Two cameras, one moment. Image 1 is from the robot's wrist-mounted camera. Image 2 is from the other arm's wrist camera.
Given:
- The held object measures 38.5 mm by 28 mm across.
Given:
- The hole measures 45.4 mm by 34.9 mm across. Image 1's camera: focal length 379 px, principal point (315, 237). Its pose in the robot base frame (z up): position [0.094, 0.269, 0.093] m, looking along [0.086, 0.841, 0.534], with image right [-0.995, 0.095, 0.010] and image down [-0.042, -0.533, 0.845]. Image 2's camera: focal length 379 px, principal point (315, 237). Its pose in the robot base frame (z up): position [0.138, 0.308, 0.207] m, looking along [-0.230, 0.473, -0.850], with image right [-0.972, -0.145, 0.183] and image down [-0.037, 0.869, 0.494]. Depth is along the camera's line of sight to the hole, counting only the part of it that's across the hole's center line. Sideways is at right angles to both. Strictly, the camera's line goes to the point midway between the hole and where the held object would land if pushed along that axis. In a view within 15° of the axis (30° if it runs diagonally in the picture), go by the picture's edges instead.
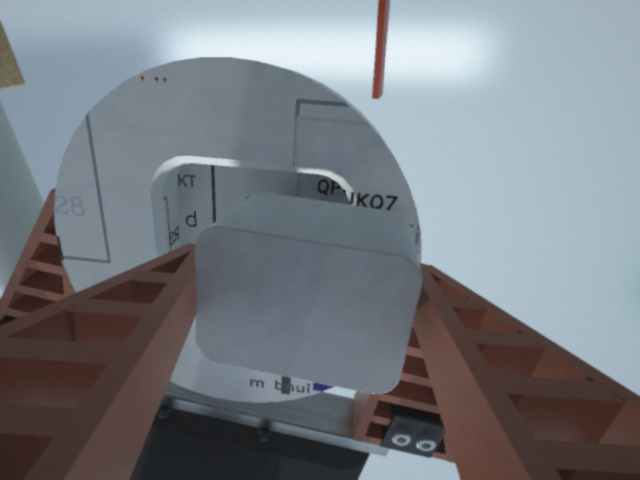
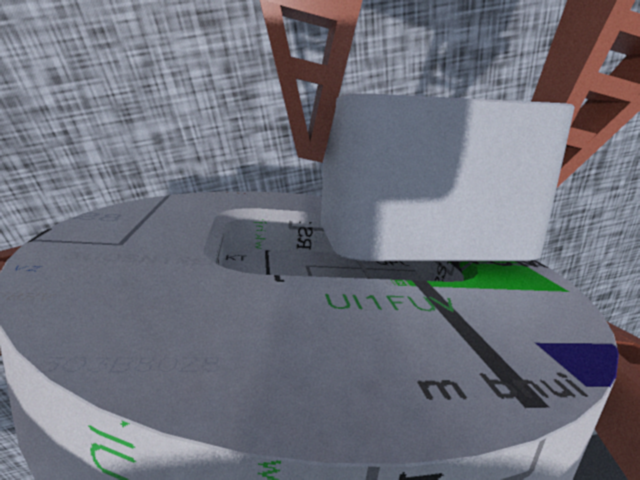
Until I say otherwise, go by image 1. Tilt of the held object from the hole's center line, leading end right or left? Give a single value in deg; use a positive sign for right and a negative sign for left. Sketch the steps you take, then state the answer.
Leading end at (321, 257)
20 mm back along its center line: (305, 298)
If it were straight, that would be at (312, 302)
The difference has a component of 7.6 px left
At about 5.26 px/mm, that's 7.6 / 5.26 = 1.4 mm
Its back end leans asin(1.4 / 20) = 4° that way, so its leading end points right
So: 4
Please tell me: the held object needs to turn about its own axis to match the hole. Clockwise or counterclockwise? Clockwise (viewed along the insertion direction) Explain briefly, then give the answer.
Across its leading end, its midline runs from (243, 245) to (402, 271)
Matched to the hole, that would run from (243, 247) to (402, 268)
So it's rolled about 2° clockwise
So: counterclockwise
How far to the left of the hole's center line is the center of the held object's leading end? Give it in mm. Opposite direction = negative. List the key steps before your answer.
Leading end at (321, 257), hole at (252, 241)
Gap along the axis ≈ 1.7 mm
Pushed straight in, it lands at (321, 254)
Its miss has a component of 69.2 px right
Scale that way ≈ 4.12 px/mm
Offset = 69.2 / 4.12 = 16.8 mm
So: -16.8
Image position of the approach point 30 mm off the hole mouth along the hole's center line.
(208, 307)
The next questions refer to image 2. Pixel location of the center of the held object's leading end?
(418, 237)
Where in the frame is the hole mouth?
(335, 237)
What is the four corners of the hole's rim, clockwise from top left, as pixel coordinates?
(227, 208), (408, 220), (484, 278), (210, 267)
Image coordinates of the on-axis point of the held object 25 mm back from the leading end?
(434, 109)
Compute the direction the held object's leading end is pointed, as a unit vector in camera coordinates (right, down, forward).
[-0.04, 0.96, 0.29]
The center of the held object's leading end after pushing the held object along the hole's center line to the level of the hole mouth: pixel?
(417, 245)
